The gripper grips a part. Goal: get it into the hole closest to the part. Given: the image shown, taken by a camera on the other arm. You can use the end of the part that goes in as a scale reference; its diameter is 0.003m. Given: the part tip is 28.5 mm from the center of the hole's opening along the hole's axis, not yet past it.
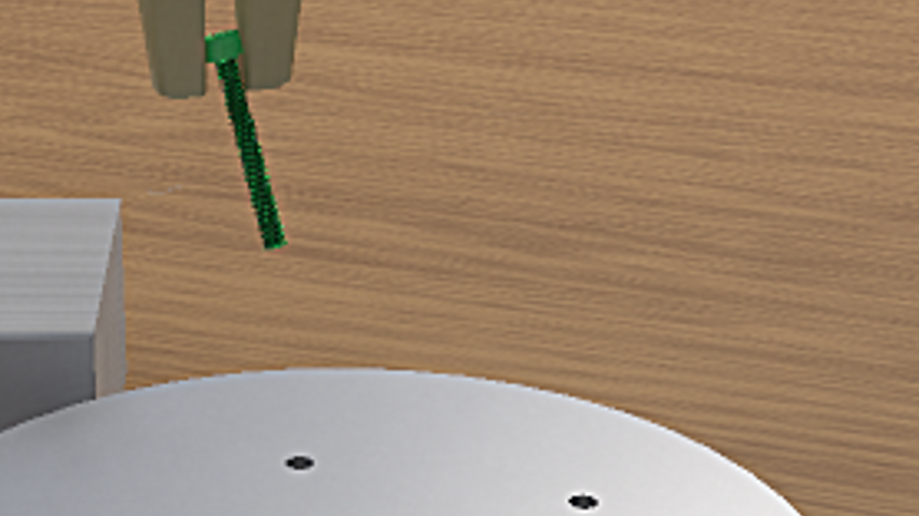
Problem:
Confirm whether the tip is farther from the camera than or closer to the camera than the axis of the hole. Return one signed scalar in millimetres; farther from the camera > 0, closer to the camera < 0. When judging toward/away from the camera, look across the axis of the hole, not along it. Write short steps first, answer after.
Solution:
Tip at [275, 246], hole at [299, 462]
Gap along the axis ≈ 28.5 mm
Pushed straight in, it lands at [278, 466]
Its miss has a component of 3.2 px closer to the camera
Scale that way ≈ 3.81 px/mm
Offset = 3.2 / 3.81 = 0.8 mm
Answer: -0.8
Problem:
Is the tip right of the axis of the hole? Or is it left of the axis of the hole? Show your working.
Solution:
Tip at [275, 246], hole at [299, 462]
Gap along the axis ≈ 28.5 mm
Pushed straight in, it lands at [278, 466]
Its miss has a component of 20.9 px left
Scale that way ≈ 8.33 px/mm
Offset = 20.9 / 8.33 = 2.5 mm
Answer: left
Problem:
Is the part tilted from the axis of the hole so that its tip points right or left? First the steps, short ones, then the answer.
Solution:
Tip at [275, 246]
20 mm back along its center line: [231, 81]
If it were straight, that would be at [273, 83]
The difference has a component of 43.0 px left
At about 8.76 px/mm, that's 43.0 / 8.76 = 4.9 mm
Its tail end leans asin(4.9 / 20) = 14° that way, so its tip points right
Answer: right
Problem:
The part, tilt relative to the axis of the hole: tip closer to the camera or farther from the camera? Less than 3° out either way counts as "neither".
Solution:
closer
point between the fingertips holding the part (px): [221, 88]
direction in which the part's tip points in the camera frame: [0.26, 0.95, 0.15]
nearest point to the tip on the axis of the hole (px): [297, 243]
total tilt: 19°
